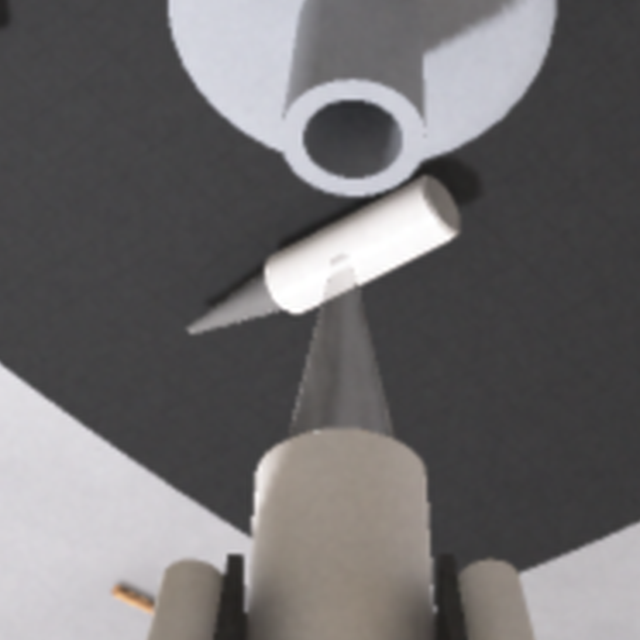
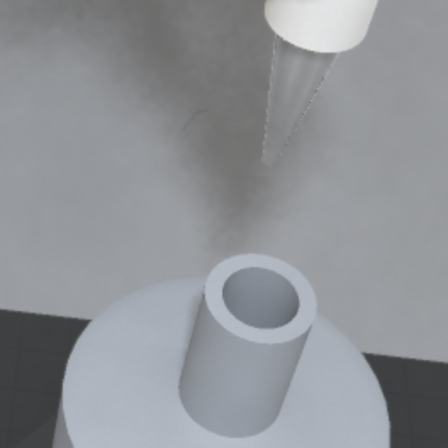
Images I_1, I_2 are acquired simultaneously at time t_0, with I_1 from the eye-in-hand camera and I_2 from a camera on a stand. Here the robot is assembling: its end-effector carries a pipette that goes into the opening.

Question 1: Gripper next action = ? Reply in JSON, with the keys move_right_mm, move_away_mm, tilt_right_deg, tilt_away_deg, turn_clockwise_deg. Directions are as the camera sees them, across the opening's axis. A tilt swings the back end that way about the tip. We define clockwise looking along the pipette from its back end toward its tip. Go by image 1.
{"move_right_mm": 0.4, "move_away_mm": 6.4, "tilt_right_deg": -3, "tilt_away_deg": 0, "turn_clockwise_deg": 0}
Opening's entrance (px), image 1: (352, 140)
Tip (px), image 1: (341, 260)
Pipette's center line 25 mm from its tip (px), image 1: (341, 421)
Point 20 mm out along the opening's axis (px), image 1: (347, 229)
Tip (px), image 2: (269, 161)
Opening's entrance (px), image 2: (260, 297)
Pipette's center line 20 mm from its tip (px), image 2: (296, 76)
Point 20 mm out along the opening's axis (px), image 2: (282, 230)
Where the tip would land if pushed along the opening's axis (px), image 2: (234, 277)
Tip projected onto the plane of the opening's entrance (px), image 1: (352, 104)
